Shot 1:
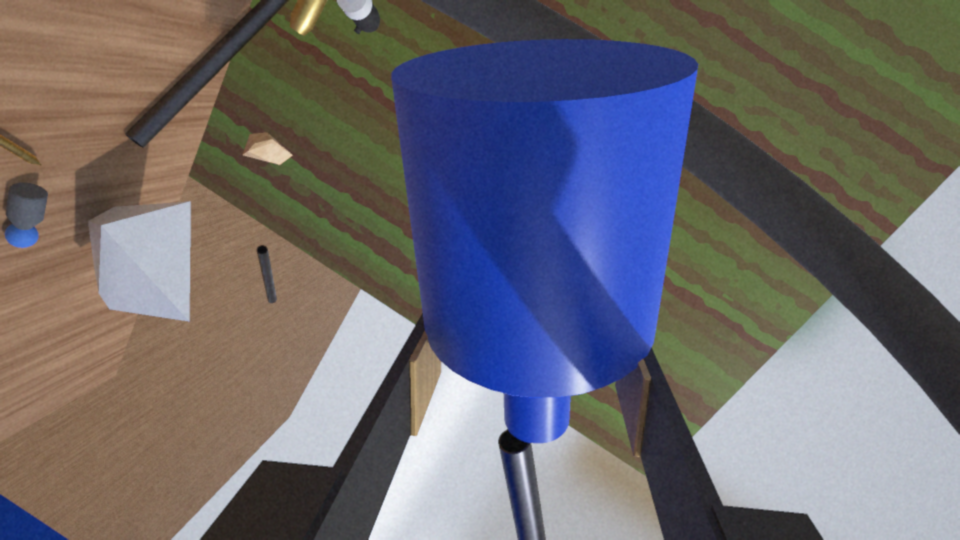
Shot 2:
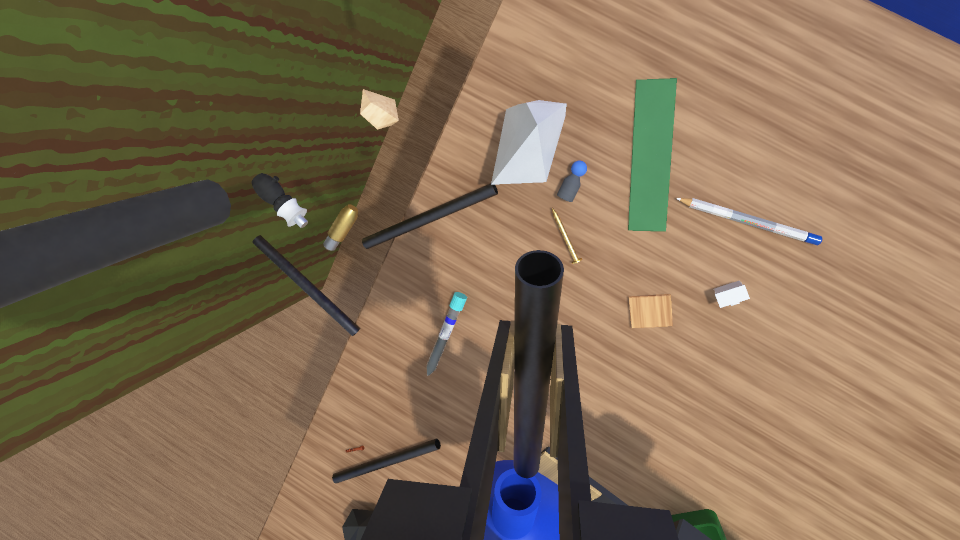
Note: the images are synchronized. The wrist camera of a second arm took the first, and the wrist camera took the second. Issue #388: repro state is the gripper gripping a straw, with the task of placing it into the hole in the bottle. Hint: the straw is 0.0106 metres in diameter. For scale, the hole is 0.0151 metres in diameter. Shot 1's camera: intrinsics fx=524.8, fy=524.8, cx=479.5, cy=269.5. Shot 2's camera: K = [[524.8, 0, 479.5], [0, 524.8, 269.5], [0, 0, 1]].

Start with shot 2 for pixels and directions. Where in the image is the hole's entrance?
(517, 491)

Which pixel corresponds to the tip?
(526, 465)

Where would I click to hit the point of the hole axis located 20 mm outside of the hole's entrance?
(521, 472)

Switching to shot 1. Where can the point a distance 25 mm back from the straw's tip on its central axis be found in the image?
(522, 488)

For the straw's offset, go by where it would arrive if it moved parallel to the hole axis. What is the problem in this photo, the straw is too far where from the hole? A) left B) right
A

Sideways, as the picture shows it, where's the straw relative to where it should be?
Too far left

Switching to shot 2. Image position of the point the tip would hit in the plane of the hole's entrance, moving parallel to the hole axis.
(524, 476)

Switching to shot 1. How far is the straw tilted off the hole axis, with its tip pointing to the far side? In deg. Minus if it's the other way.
-0.8

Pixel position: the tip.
(514, 440)

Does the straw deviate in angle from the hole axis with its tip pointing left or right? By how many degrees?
Left, 5.8 degrees

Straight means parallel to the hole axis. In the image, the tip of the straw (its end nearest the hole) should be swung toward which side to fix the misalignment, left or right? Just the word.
right

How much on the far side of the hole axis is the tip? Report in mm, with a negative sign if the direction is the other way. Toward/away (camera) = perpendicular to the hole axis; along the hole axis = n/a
1.2

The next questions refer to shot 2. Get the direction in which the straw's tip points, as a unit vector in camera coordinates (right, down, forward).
[0.05, 0.62, 0.78]

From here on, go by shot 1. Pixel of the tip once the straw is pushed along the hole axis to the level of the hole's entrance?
(513, 414)

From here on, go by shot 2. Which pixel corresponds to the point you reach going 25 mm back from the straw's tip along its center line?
(527, 443)

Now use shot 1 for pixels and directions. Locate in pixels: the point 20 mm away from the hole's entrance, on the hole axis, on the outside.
(536, 460)

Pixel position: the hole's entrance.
(536, 417)

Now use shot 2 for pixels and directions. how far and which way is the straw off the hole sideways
1.2 mm right

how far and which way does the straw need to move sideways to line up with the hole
1.2 mm left

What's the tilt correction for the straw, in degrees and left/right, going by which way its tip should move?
2.7° left

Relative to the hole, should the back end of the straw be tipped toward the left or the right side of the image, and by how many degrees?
Toward the right side, 2.7 degrees
